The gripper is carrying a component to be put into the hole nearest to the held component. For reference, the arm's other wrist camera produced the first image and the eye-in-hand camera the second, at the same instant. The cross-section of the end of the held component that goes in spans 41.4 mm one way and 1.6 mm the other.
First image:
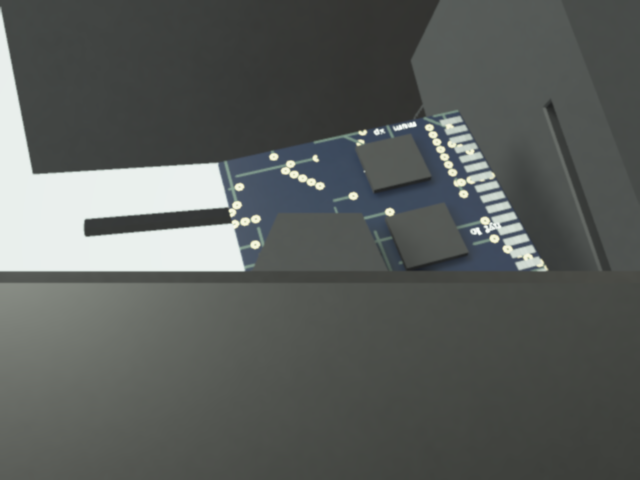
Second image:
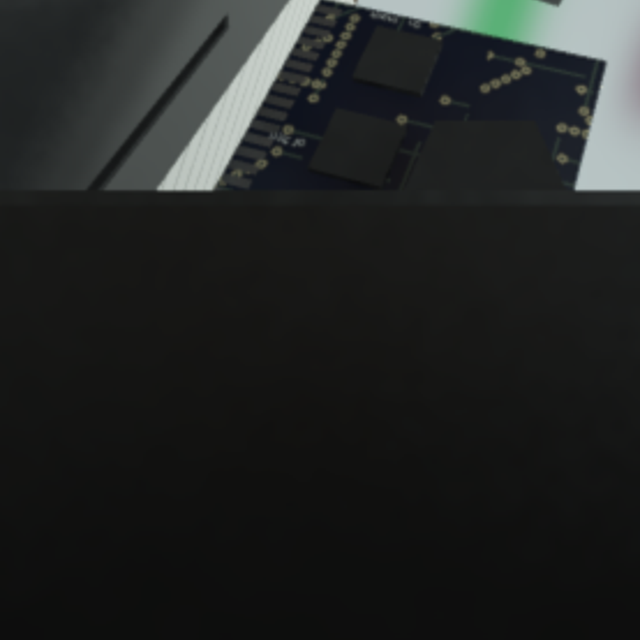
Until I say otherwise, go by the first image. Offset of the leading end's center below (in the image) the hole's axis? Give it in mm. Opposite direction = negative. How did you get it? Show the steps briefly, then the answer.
Leading end at [512, 210], hole at [588, 223]
Gap along the axis ≈ 11.5 mm
Pushed straight in, it lands at [579, 202]
Its miss has a component of 22.5 px up in the image
Scale that way ≈ 6.55 px/mm
Offset = 22.5 / 6.55 = 3.4 mm
Answer: -3.4
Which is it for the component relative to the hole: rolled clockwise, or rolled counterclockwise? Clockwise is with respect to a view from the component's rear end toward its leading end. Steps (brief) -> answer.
Across its leading end, its midline runs from [458, 114] to [580, 332]
Matched to the hole, that would run from [465, 94] to [565, 343]
So it's rolled about 14° counterclockwise
Answer: counterclockwise
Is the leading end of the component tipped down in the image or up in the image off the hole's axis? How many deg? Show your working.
Leading end at [512, 210]
20 mm back along its center line: [386, 242]
If it were straight, that would be at [386, 226]
The difference has a component of 15.5 px down in the image
At about 6.95 px/mm, that's 15.5 / 6.95 = 2.2 mm
Its rear end leans asin(2.2 / 20) = 6° that way, so its leading end points up in the image
Answer: 6° up
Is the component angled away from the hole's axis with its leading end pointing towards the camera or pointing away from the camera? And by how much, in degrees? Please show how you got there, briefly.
If it were straight, the component would be seen about 60° from end-on
It's seen about 64° from end-on
Its rear end leans 64 - 60 = 4° away from the camera, so its leading end points towards the camera
Answer: 4° towards
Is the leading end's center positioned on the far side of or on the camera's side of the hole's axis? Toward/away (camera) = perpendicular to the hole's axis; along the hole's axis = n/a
far side
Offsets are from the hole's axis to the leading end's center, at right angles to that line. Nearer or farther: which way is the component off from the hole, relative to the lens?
Farther
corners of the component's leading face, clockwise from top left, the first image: [459, 110], [582, 330], [578, 335], [457, 117]
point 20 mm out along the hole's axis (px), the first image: [467, 240]
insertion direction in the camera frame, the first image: [0.97, -0.12, 0.21]
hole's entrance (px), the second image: [152, 116]
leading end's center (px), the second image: [255, 118]
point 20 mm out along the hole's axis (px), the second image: [310, 156]
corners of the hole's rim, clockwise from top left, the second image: [226, 15], [228, 27], [50, 255], [45, 243]
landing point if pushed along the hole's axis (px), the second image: [167, 95]
